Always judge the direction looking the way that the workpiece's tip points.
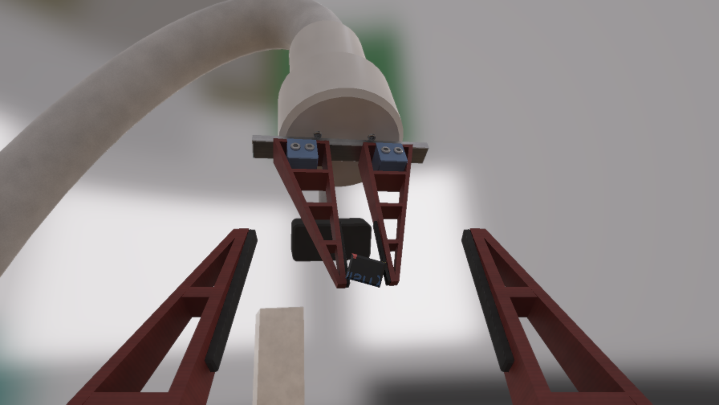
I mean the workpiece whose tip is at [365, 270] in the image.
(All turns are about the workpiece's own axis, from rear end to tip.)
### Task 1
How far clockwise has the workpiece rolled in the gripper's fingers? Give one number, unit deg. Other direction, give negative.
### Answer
-17.6
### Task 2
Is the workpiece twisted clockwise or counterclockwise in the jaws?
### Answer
counterclockwise
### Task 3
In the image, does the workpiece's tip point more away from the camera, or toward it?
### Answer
toward
